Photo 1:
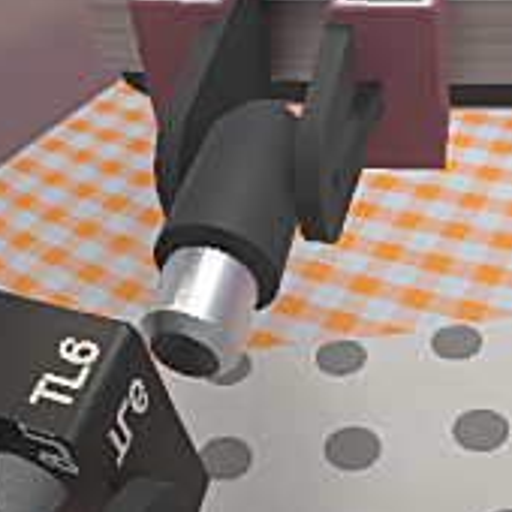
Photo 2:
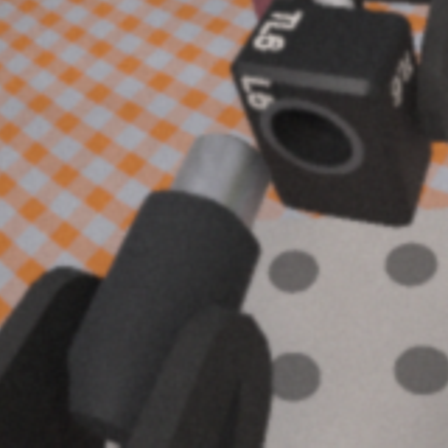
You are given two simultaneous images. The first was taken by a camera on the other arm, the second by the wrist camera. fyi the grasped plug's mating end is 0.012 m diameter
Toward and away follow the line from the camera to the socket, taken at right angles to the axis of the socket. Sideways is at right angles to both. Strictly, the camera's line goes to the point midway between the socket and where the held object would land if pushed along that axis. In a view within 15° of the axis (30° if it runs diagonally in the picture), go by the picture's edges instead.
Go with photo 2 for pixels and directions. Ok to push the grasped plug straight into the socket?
No. Swing the grasped plug's back end 3° left, pivoting on its tip. Shift the grasped plug 8.4 mm right and 5.7 mm closer to the camera. Then guide it straight in.
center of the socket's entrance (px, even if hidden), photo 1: (88, 366)
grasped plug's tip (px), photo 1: (184, 355)
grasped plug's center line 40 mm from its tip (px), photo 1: (262, 147)
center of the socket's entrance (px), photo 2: (310, 138)
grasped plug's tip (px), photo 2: (235, 154)
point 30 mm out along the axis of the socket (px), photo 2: (231, 314)
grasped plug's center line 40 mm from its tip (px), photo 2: (130, 400)
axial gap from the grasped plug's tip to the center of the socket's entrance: 5.0 mm
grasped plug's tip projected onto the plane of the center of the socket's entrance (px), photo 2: (248, 129)
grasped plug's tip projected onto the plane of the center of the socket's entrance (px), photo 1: (169, 389)
